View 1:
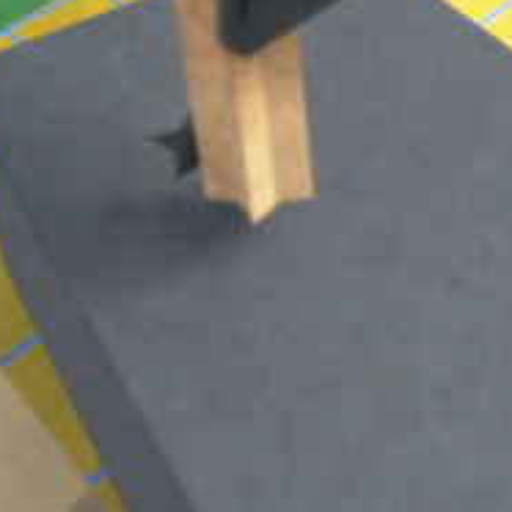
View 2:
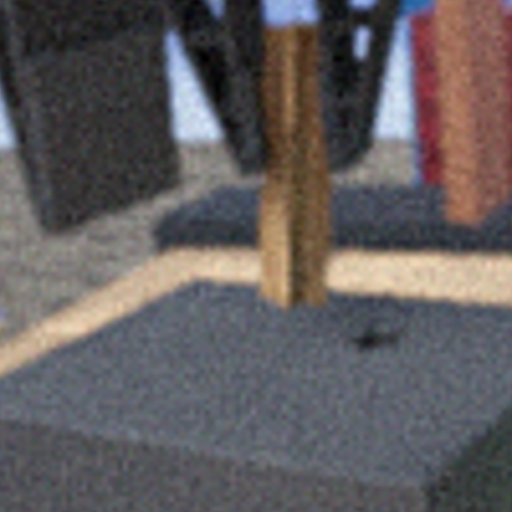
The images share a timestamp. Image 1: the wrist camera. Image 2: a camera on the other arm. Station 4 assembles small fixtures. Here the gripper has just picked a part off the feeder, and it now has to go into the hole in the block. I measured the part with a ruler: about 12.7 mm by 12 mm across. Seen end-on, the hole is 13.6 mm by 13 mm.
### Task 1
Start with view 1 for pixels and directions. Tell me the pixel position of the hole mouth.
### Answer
(201, 138)
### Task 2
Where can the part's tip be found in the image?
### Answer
(261, 185)
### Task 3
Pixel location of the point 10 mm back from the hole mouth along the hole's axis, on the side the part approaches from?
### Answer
(196, 82)
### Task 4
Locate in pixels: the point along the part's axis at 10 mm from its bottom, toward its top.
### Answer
(252, 116)
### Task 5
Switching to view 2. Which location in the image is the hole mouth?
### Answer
(377, 338)
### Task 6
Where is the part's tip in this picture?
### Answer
(297, 296)
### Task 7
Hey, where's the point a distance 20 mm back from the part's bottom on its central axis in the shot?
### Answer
(300, 192)
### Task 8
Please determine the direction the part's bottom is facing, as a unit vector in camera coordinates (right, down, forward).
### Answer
[-0.09, 0.89, 0.46]
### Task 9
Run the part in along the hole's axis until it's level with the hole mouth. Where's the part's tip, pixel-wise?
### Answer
(301, 328)
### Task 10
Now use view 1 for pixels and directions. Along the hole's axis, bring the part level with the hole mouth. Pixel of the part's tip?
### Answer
(262, 220)
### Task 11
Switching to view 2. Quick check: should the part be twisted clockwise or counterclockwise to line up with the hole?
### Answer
clockwise
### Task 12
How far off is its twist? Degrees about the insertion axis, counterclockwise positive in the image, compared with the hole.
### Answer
+16
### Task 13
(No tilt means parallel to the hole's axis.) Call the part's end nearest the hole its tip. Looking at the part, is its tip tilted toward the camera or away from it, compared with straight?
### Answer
away
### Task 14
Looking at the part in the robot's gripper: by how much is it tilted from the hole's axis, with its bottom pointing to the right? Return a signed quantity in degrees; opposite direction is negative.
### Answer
-7
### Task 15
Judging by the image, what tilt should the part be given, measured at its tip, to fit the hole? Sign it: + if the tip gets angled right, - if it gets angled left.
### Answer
7°
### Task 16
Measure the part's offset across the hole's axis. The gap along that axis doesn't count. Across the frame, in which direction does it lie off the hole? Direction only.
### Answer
left
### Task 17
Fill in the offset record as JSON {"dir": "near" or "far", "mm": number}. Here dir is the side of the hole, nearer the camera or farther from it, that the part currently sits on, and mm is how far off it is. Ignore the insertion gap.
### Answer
{"dir": "far", "mm": 9.9}
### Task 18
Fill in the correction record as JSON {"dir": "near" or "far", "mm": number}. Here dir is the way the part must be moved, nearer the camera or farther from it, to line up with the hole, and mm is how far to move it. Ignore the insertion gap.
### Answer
{"dir": "near", "mm": 9.9}
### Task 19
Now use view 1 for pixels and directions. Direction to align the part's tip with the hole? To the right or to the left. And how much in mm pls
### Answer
Left, 7.1 mm
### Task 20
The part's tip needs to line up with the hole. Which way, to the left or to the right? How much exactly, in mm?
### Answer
Left, 7.1 mm
